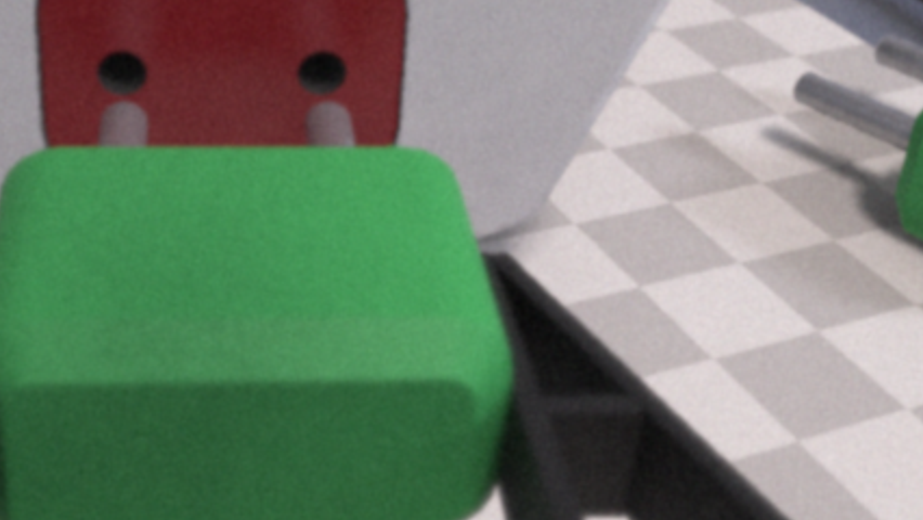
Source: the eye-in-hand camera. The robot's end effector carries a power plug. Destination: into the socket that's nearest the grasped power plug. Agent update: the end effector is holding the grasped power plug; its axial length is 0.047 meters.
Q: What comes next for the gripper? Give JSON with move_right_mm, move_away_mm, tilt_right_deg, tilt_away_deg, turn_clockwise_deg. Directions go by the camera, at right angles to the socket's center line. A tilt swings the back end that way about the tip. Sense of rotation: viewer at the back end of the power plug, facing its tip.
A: {"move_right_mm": -0.1, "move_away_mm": -2.9, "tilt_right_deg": 0, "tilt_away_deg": 1, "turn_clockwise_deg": 0}
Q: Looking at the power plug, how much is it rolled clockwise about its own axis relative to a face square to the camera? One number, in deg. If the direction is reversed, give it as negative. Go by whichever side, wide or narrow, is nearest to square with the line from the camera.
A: +3
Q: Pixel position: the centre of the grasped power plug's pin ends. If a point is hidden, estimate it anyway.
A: [226, 120]
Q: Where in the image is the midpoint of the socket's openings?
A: [222, 73]
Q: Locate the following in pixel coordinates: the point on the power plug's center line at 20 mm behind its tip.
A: [230, 237]
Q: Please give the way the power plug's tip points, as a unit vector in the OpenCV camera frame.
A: [-0.06, -0.48, 0.88]
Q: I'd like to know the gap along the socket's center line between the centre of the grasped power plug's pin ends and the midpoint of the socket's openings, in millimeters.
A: 4.1
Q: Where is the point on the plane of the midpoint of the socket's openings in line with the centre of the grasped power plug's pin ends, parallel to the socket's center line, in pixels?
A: [225, 99]
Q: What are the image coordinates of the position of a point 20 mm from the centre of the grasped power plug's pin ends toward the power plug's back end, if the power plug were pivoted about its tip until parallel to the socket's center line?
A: [231, 239]
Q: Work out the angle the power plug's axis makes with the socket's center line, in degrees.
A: 1
